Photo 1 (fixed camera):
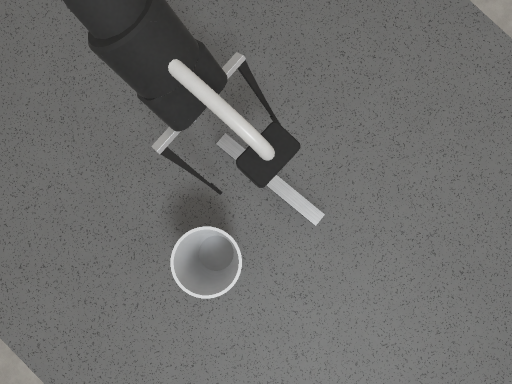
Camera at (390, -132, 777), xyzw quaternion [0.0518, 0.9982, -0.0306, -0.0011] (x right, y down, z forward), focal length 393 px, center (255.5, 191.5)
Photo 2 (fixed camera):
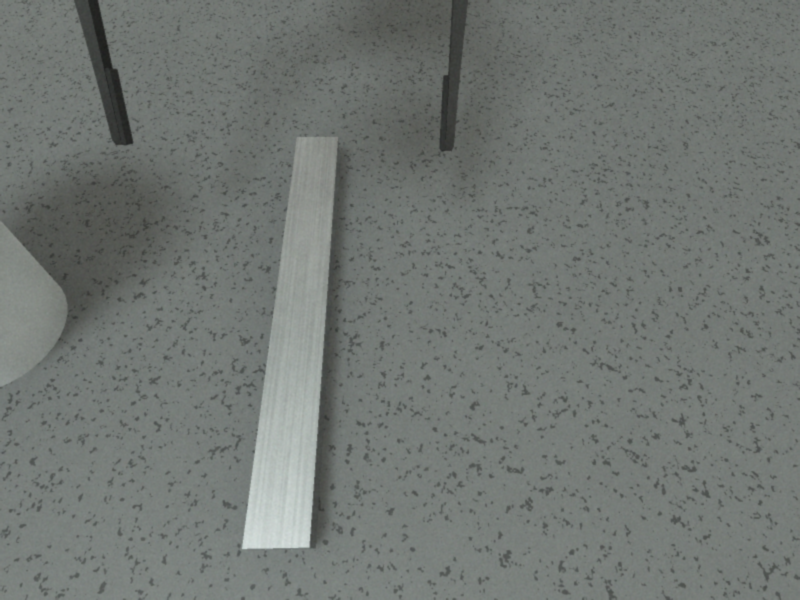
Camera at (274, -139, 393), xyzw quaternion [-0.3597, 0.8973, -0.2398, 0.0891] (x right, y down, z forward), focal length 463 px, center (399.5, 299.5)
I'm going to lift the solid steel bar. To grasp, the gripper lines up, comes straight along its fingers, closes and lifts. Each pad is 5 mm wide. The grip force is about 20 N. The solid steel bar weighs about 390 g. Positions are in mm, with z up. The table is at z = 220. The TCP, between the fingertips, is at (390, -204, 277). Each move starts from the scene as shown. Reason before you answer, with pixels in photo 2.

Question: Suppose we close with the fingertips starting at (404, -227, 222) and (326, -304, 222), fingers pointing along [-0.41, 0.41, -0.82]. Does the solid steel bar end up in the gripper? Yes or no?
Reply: Open fingertips: (327, 198) and (551, 196)
Their height above the table: 2 mm
Way in: a finger hits the solid steel bar at (324, 165).
Answer: No

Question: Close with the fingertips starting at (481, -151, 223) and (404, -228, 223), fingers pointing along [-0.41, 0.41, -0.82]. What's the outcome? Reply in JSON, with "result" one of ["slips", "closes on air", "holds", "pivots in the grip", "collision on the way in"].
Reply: Open fingertips: (98, 198) and (327, 195)
Their height above the table: 3 mm
Way in: a finger hits the solid steel bar at (326, 165).
Answer: {"result": "collision on the way in"}

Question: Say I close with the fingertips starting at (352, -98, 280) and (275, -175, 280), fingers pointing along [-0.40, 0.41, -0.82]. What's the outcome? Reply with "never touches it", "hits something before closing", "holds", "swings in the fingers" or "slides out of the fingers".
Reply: Open fingertips: (35, 444) and (494, 434)
Their height above the table: 60 mm
Way in: clear.
Between the pads: nothing. They close 78 mm to the side of it.
Answer: never touches it
